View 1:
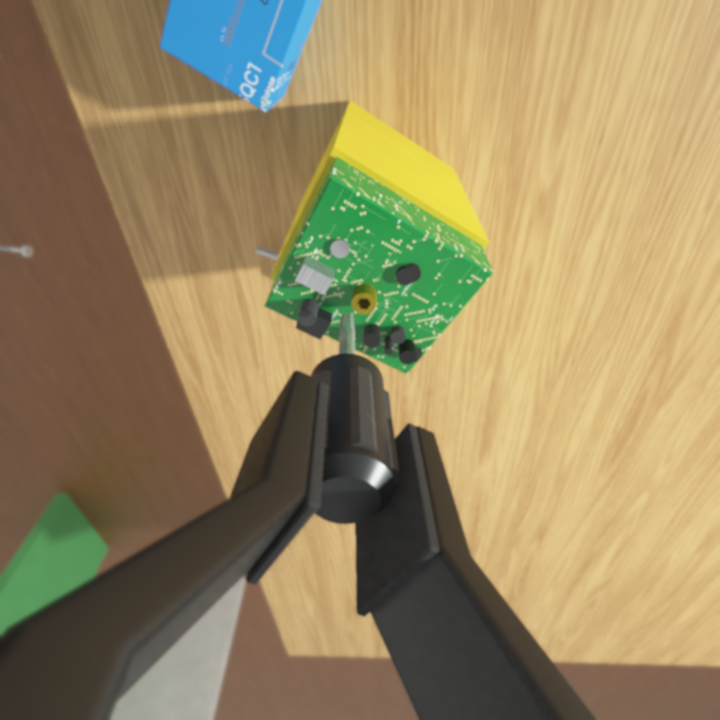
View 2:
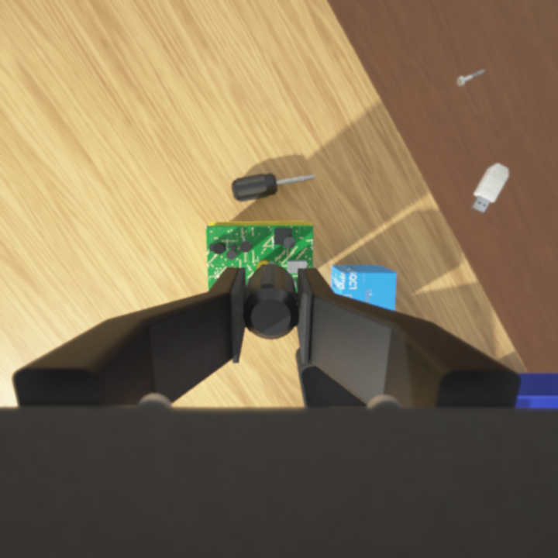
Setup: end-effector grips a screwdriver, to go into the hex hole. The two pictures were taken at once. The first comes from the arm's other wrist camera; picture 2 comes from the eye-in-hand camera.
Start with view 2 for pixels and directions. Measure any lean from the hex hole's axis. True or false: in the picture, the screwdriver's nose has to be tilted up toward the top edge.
False

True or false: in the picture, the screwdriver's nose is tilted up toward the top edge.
True

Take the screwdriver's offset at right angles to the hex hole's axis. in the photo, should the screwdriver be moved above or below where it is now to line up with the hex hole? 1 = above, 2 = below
2

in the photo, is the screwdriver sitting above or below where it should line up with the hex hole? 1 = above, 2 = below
1

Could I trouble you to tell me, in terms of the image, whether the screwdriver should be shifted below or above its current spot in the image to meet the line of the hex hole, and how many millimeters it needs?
Below, 3.1 mm

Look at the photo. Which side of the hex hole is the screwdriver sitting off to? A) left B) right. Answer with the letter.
B
